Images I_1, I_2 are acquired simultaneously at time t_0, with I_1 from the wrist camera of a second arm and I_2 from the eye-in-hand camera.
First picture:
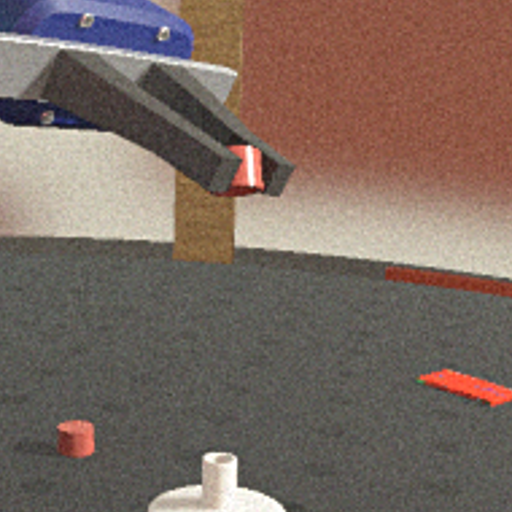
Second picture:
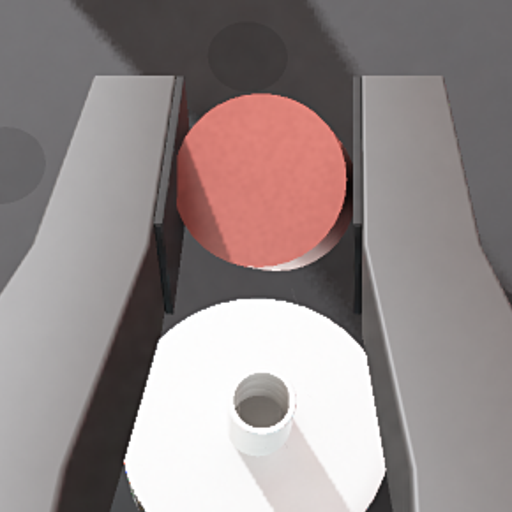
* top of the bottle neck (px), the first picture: (219, 458)
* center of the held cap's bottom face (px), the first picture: (235, 191)
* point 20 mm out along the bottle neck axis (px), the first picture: (222, 398)
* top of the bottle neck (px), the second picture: (261, 400)
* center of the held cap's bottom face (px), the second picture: (277, 190)
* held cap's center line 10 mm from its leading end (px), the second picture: (262, 181)
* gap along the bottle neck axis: 85 mm
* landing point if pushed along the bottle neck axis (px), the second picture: (250, 400)
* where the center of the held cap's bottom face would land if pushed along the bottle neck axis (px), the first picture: (223, 456)

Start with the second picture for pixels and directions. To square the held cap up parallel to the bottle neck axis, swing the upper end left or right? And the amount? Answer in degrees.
10° right

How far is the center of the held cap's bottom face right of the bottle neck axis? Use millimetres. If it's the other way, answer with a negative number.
-2

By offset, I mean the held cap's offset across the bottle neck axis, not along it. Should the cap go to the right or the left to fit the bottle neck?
It should go to the right.

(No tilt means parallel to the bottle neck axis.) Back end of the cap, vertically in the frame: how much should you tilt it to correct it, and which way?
18°, up

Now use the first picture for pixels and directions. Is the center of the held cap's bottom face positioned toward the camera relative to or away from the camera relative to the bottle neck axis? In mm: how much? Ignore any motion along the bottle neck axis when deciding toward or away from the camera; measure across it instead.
1 mm away

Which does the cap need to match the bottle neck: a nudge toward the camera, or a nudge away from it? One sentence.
It needs a nudge toward the camera.

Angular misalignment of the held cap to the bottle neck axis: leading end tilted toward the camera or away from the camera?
toward

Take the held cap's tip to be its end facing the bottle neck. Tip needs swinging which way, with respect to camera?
Away from the camera.
